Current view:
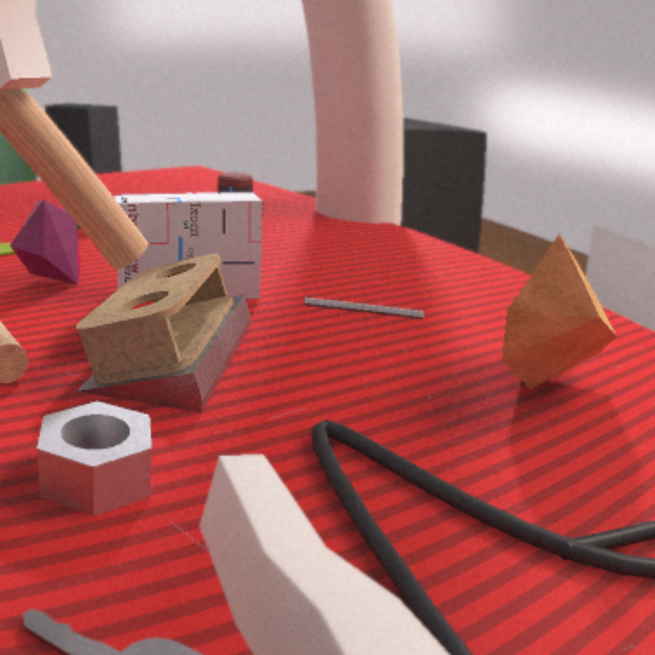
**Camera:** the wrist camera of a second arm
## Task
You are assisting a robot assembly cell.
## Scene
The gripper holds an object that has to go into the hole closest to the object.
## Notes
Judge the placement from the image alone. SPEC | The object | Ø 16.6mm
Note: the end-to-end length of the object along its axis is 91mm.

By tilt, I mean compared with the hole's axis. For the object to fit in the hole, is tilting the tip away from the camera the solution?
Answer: No
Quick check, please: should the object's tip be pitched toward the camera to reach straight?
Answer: Yes
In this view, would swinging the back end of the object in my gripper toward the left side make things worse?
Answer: Yes
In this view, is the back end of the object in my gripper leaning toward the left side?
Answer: Yes
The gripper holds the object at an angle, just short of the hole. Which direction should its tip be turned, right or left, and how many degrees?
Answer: Left, 18 degrees
